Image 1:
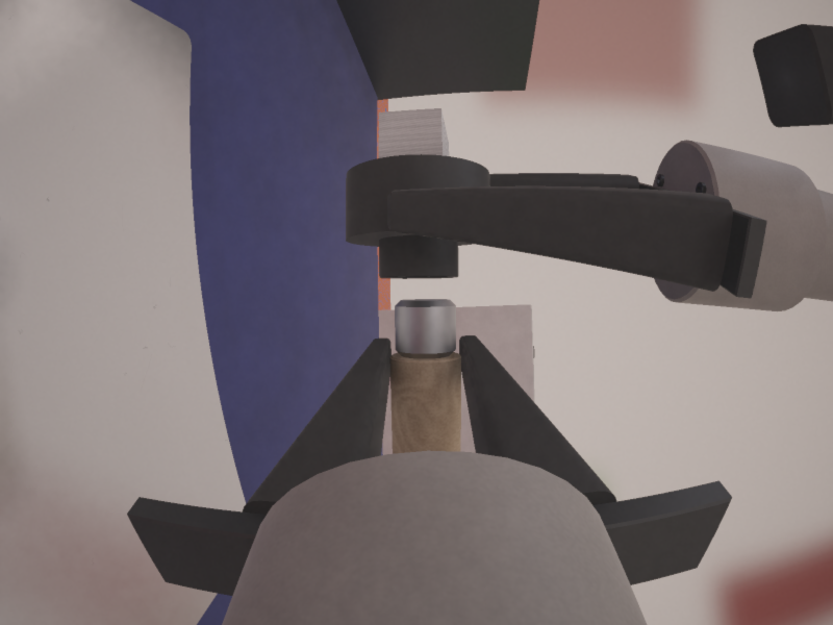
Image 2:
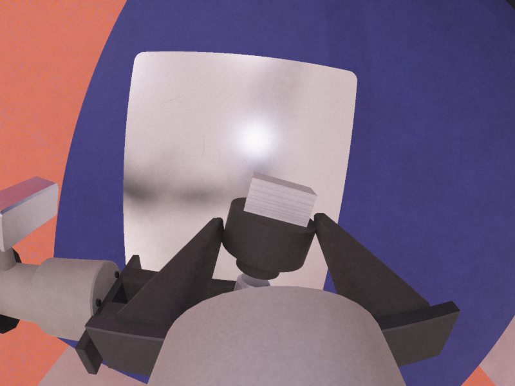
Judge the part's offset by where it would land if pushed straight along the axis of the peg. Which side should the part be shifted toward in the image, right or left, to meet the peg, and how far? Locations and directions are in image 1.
Right, 2 mm
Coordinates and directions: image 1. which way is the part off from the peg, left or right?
left
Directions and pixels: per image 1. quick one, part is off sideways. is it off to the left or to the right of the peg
to the left
